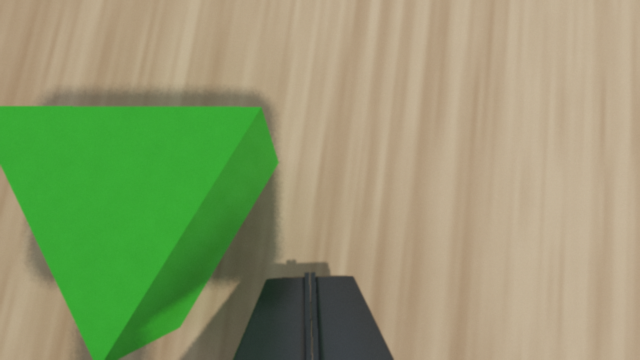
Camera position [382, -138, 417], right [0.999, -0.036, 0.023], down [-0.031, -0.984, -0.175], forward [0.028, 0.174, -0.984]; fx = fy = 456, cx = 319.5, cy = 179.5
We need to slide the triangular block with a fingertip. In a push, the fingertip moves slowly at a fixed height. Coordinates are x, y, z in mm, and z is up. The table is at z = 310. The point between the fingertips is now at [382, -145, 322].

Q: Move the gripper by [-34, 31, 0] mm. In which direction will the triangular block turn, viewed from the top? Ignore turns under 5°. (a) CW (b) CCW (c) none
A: b
